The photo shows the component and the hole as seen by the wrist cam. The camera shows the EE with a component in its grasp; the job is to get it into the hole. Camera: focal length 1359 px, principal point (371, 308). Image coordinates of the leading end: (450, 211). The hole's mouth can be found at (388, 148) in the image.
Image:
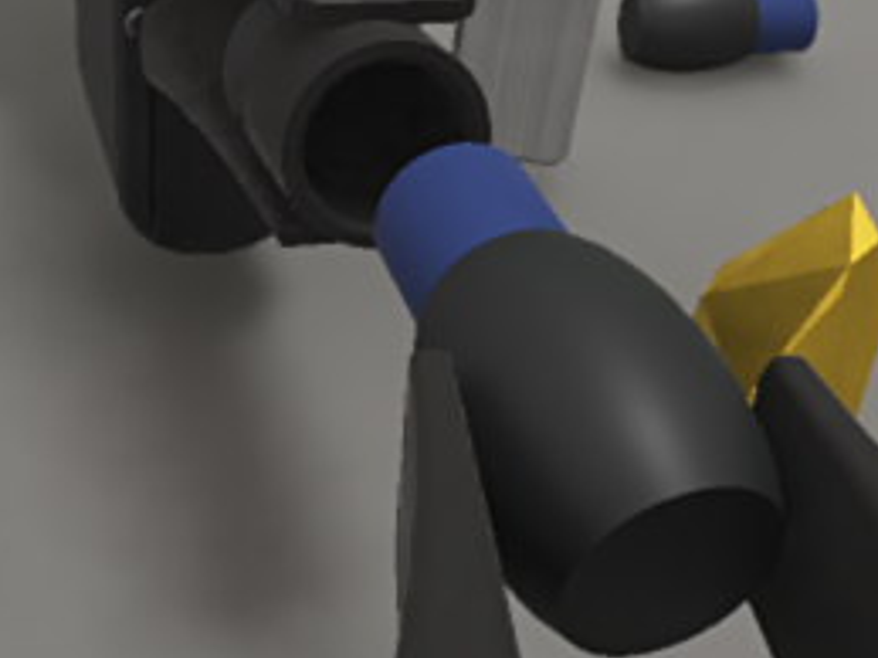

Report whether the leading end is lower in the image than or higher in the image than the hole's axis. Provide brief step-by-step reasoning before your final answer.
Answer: Leading end at (450, 211), hole at (388, 148)
Gap along the axis ≈ 7.8 mm
Pushed straight in, it lands at (421, 178)
Its miss has a component of 34.4 px toward the bottom of the picture
Scale that way ≈ 10.01 px/mm
Offset = 34.4 / 10.01 = 3.4 mm
Answer: Lower

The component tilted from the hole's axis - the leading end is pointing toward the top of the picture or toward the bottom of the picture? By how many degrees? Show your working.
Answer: Leading end at (450, 211)
30 mm back along its center line: (590, 440)
If it were straight, that would be at (602, 378)
The difference has a component of 65.9 px toward the bottom of the picture
At about 11.8 px/mm, that's 65.9 / 11.8 = 5.6 mm
Its back end leans asin(5.6 / 30) = 11° that way, so its leading end points toward the top of the picture
Answer: 11° up
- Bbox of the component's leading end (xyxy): [375, 143, 524, 274]
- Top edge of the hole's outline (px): (389, 65)
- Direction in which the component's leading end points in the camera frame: [-0.30, -0.61, 0.73]
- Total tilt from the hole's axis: 11°
